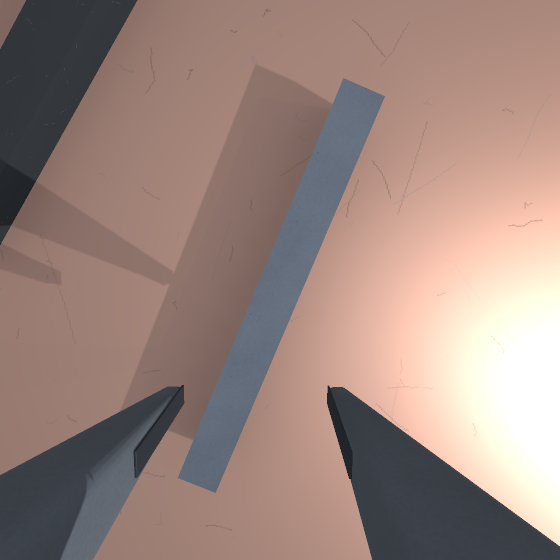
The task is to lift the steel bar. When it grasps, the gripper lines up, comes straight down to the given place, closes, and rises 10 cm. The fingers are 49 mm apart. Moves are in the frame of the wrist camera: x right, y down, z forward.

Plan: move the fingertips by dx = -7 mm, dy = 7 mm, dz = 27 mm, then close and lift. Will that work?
No
